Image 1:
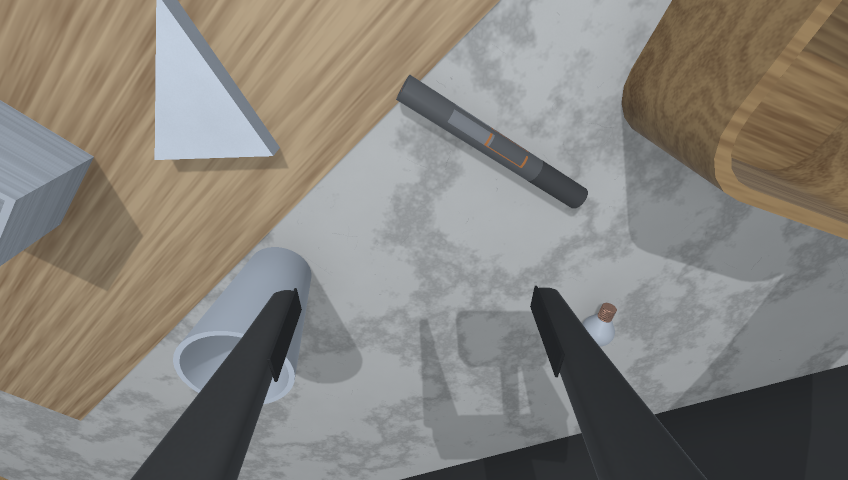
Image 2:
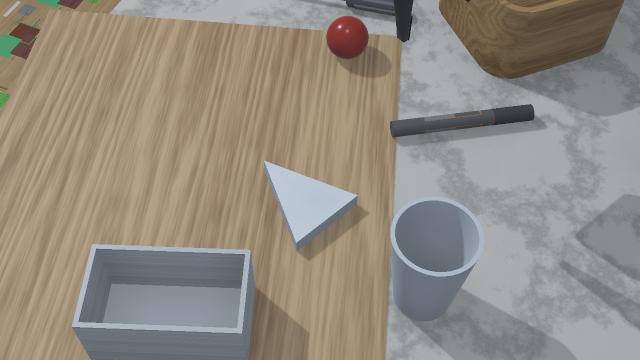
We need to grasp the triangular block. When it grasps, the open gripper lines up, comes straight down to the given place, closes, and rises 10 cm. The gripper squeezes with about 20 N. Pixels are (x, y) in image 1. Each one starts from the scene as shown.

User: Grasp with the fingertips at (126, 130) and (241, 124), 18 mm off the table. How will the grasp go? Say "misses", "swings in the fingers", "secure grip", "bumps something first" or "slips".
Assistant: misses

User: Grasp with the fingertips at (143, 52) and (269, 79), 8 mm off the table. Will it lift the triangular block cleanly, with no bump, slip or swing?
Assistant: Yes.

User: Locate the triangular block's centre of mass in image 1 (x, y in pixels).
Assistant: (203, 107)

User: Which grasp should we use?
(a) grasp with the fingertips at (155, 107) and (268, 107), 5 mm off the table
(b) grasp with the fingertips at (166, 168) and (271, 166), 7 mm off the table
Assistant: (a)

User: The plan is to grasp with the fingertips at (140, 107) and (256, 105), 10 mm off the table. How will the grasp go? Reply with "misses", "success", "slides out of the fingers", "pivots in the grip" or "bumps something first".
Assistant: success

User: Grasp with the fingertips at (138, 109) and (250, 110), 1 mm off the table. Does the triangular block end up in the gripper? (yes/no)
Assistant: no

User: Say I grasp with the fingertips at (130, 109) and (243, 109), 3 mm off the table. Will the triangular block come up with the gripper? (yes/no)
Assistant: no
